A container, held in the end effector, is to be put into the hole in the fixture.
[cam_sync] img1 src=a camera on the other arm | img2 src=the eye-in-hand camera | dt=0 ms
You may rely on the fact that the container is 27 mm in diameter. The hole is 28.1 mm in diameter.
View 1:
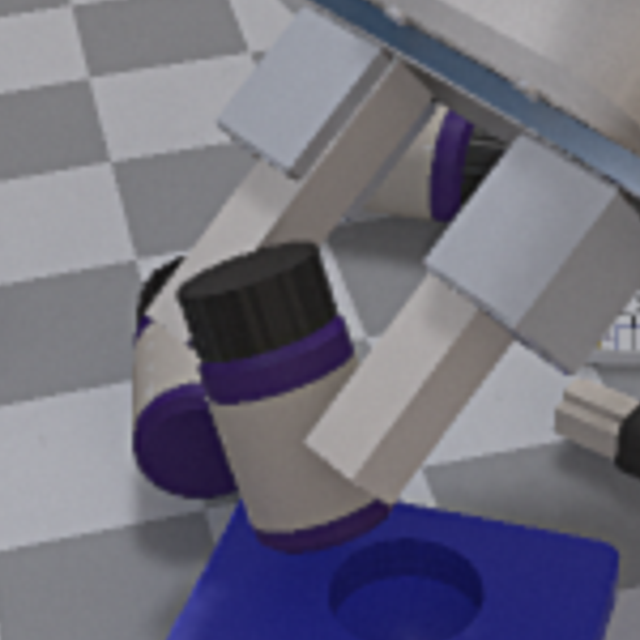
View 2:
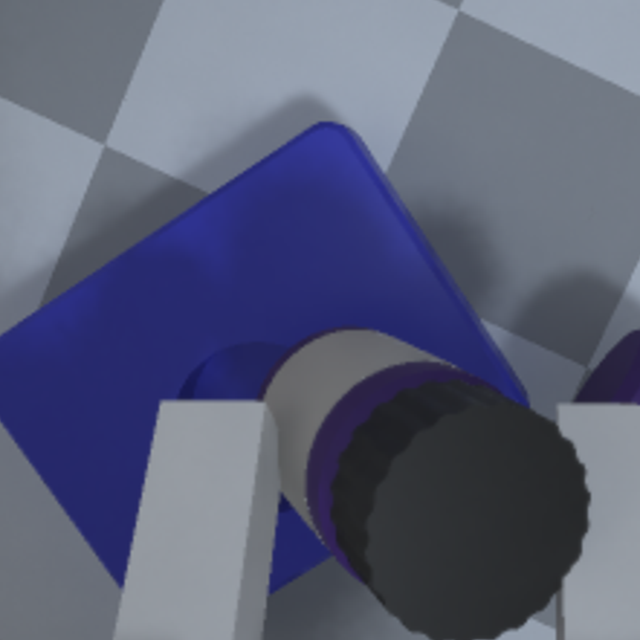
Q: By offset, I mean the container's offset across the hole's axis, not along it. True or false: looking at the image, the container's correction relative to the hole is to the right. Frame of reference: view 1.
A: True
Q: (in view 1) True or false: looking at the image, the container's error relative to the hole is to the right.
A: False
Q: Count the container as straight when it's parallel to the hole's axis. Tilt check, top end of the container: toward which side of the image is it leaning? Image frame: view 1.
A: Left
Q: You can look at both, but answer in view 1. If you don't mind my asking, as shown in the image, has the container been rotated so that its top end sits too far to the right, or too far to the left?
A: Its top end sits 15° too far to the left.
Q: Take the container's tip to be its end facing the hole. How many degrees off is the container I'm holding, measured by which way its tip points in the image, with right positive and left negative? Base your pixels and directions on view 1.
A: 15°
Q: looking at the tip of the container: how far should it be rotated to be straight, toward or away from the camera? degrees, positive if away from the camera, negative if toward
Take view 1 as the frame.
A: +22°
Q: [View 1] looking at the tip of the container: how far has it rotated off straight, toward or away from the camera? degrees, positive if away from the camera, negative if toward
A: -22°
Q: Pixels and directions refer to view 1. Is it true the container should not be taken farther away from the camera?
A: Yes
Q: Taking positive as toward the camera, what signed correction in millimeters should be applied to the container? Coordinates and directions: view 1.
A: +8.5 mm
